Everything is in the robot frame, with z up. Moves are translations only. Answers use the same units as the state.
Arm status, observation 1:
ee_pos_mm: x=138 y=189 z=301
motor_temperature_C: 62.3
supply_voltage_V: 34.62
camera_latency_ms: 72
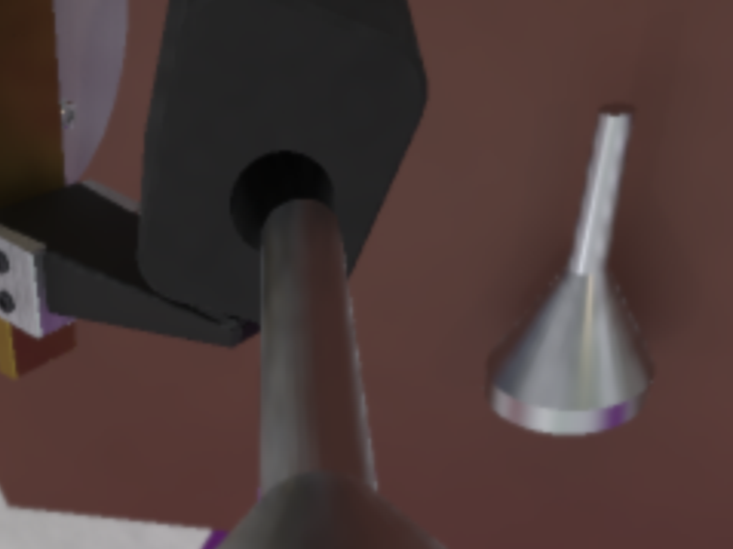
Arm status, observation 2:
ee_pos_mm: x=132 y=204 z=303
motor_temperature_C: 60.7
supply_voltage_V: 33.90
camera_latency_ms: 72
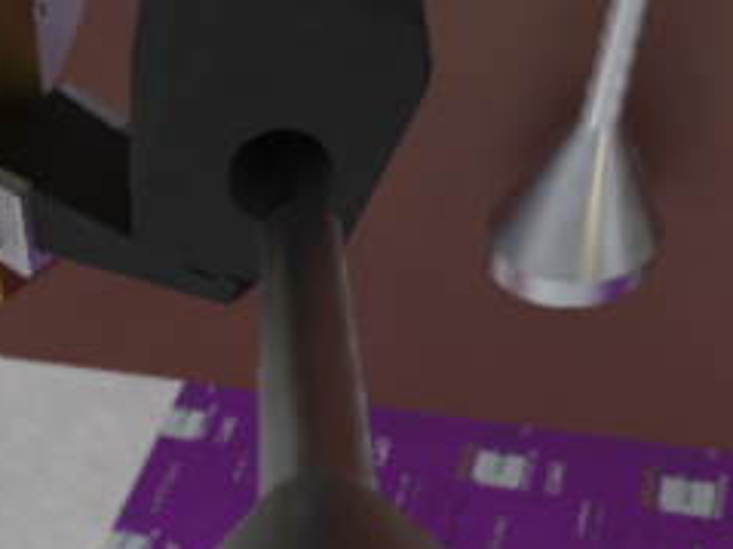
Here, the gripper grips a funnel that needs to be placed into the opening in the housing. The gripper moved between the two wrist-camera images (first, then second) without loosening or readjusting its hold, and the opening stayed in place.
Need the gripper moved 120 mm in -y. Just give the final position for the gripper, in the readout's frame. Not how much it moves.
x=132 y=84 z=303
